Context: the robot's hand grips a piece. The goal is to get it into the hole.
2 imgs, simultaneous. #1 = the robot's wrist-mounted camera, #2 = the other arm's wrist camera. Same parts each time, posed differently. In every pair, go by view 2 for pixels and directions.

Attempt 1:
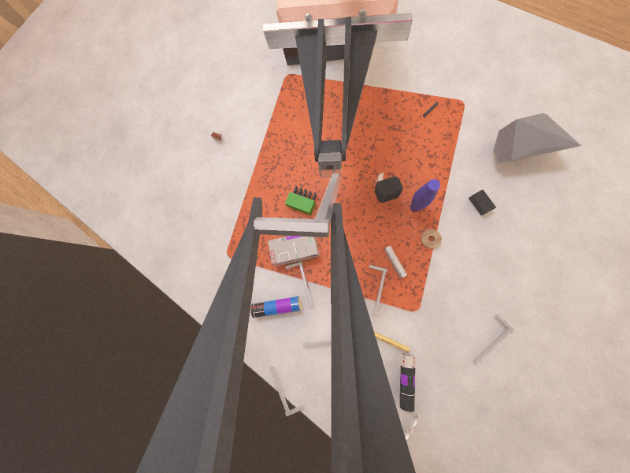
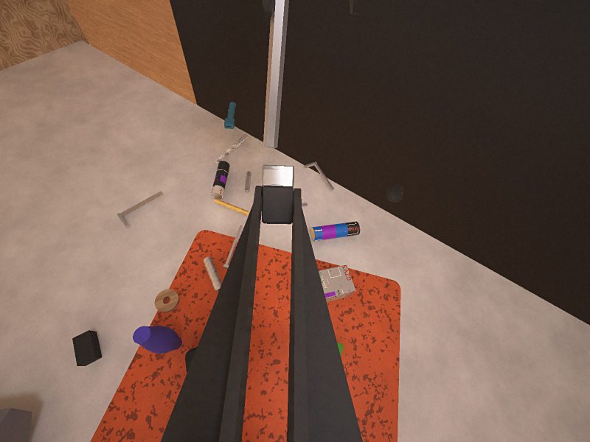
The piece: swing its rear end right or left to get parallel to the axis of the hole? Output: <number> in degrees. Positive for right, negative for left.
-3

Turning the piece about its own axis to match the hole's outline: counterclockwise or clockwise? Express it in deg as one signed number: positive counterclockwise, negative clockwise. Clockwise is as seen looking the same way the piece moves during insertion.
+2
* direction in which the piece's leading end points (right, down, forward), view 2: [-0.11, 0.92, 0.37]
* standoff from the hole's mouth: 9 mm

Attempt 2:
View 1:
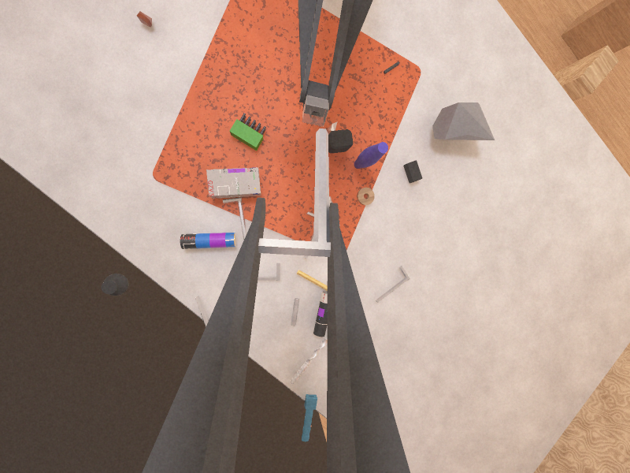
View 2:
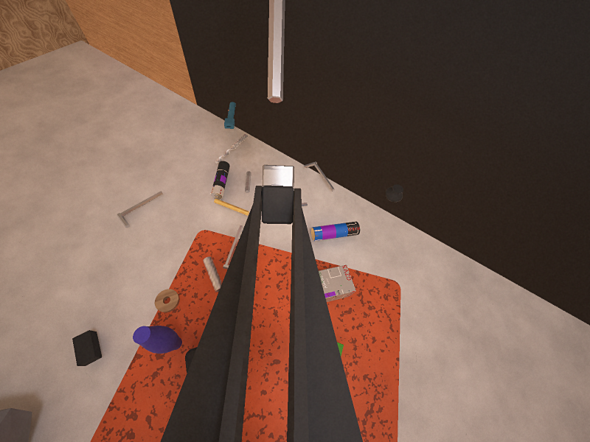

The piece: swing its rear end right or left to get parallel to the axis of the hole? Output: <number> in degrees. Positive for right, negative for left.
0

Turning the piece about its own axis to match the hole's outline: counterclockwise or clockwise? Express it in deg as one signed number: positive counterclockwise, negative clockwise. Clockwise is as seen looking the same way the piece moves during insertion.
-8
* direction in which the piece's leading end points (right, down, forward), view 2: [-0.02, 1.00, 0.04]
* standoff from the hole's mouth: 25 mm
